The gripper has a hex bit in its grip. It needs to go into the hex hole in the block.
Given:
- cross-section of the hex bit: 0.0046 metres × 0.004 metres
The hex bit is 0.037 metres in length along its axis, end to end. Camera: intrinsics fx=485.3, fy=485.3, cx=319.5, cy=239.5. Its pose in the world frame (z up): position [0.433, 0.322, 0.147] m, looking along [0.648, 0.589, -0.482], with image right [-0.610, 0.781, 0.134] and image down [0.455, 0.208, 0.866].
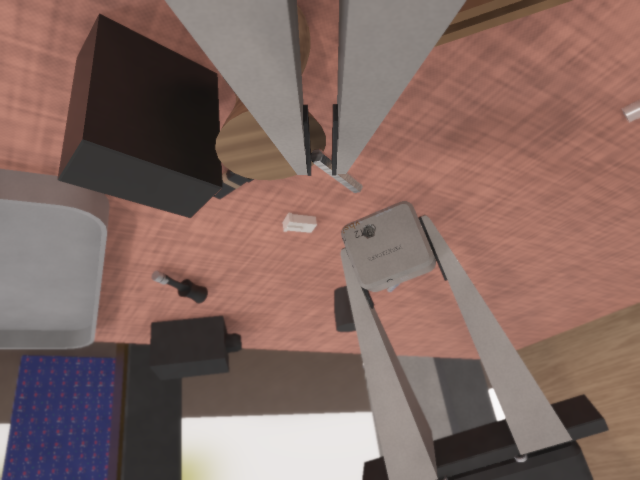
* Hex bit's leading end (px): x=357, y=187
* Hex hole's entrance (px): x=368, y=231
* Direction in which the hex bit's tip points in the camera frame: [0.39, 0.15, 0.91]
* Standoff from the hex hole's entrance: 2.78 cm
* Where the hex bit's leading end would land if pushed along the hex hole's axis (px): x=371, y=206

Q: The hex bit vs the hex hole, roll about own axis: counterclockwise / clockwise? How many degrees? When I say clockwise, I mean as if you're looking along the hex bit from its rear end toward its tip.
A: Clockwise, 17°

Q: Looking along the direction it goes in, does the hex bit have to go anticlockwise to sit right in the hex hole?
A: Yes

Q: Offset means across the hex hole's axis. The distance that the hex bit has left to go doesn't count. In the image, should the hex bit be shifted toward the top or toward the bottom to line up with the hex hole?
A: Toward the bottom

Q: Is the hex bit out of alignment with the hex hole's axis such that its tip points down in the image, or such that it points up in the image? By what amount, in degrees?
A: Up, 1°

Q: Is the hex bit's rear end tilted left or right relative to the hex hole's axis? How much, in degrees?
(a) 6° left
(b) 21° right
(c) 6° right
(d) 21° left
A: a

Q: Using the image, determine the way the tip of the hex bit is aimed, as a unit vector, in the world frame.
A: [0.42, 0.87, -0.26]

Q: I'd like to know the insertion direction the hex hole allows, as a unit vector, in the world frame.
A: [0.52, 0.81, -0.27]

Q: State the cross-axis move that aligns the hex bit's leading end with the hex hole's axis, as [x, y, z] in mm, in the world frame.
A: [4.6, 0.2, 9.5]
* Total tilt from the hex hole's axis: 6°
